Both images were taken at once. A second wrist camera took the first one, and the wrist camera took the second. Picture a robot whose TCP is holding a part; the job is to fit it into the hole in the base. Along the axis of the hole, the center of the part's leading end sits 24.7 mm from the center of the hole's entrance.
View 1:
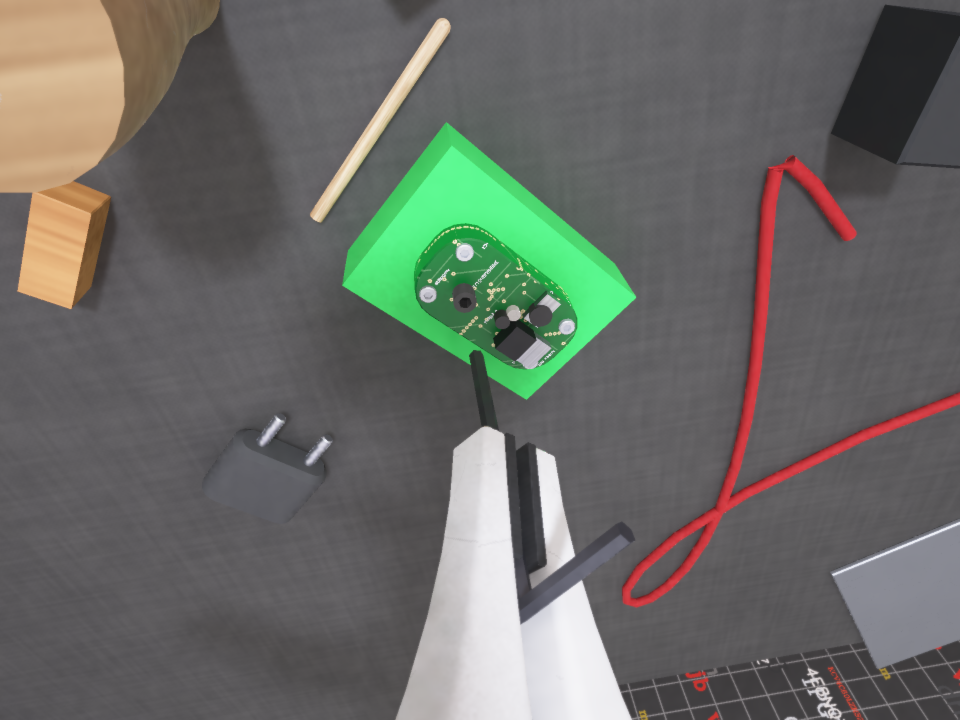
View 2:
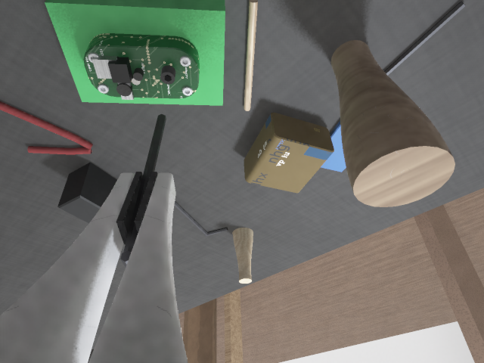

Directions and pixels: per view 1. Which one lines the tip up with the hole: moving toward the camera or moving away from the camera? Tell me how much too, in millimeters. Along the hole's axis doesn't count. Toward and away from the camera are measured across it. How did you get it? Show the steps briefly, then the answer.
View 1: tip at x=476, y=354, hole at x=465, y=302
View 2: tip at x=162, y=116, hole at x=167, y=78
Let g be the gap along the axis, d the offset away from view 1's camera, and s the offset to the right in view 1
s ≈ 0.5 mm
In view 1 it looks 12.3 mm out along the axis: 0.51 g + 0.86 d = 12.3
In view 2 it looks 14.9 mm out along the axis: 0.58 g - 0.39 d + 0.71 s = 14.9
Solving: g = 24.8 mm, d = -0.4 mm
Final answer: away, 0.4 mm
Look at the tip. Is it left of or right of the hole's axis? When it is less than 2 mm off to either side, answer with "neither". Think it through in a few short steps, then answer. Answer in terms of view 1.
Tip at x=476, y=354, hole at x=465, y=302
Gap along the axis ≈ 24.7 mm
Pushed straight in, it lands at x=466, y=301
Its miss has a component of 1.8 px right
Scale that way ≈ 3.76 px/mm
Offset = 1.8 / 3.76 = 0.5 mm
Final answer: neither
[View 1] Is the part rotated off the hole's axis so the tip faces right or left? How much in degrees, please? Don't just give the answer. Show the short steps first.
Tip at x=476, y=354
50 mm back along its center line: x=511, y=540
If it were straight, that would be at x=506, y=531
The difference has a component of 3.2 px right
At about 6.05 px/mm, that's 3.2 / 6.05 = 0.5 mm
Its back end leans asin(0.5 / 50) = 1° that way, so its tip points left
Final answer: left, 1°
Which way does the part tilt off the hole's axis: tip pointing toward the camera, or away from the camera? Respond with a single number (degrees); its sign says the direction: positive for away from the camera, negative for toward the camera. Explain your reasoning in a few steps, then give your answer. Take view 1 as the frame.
If it were straight, the part would be seen about 36° from end-on
It's seen about 39° from end-on
Its back end leans 39 - 36 = 3° away from the camera, so its tip points toward the camera
Final answer: -3
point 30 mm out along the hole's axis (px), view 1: x=476, y=370
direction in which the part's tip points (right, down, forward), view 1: [-0.12, -0.63, 0.77]
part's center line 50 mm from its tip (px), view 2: x=136, y=223
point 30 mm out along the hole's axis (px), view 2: x=160, y=124
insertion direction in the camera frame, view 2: [-0.05, -0.79, 0.61]
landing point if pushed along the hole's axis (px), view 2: x=167, y=79
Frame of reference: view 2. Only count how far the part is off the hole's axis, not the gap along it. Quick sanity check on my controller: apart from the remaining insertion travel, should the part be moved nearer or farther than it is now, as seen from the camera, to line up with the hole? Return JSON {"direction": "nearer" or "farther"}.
{"direction": "nearer"}
